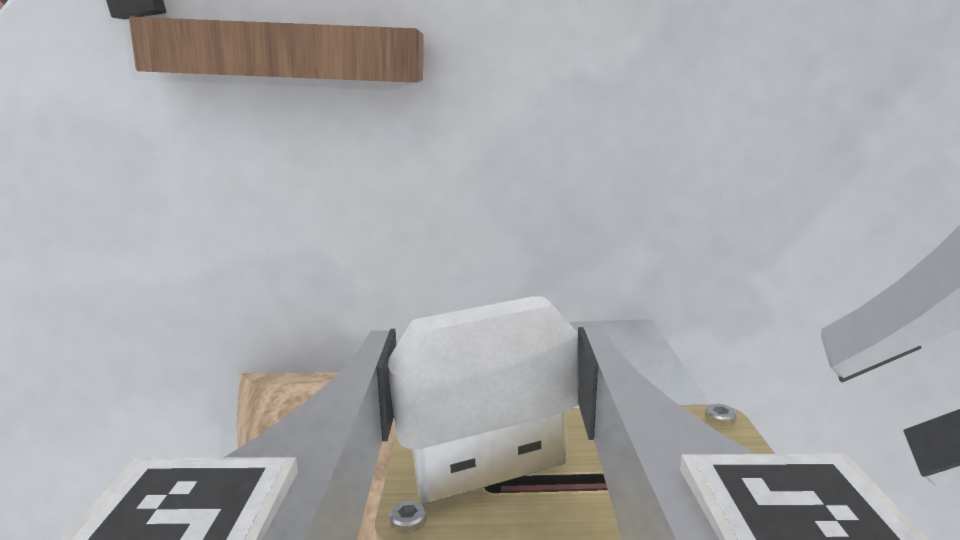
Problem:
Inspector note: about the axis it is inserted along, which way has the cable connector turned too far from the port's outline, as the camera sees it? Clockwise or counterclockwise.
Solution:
counterclockwise

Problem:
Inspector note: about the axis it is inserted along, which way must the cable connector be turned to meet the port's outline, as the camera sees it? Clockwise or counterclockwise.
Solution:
clockwise

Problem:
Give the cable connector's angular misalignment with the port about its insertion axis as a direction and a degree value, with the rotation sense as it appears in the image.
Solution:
anticlockwise 19 deg

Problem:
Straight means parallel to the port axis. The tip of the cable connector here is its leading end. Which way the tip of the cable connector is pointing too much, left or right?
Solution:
It points too much to the right.

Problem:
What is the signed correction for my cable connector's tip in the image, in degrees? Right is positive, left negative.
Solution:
-2°

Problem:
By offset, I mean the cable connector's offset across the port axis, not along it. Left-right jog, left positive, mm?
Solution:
-12.0 mm

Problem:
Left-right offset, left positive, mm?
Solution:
12.0 mm

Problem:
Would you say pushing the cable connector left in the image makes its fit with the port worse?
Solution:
Yes

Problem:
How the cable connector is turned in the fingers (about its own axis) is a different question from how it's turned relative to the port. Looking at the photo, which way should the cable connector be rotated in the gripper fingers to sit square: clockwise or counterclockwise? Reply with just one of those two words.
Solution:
clockwise

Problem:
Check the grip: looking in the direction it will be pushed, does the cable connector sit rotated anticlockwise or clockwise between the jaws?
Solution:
It sits rotated anticlockwise between the jaws.

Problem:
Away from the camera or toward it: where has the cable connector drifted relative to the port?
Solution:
Toward it
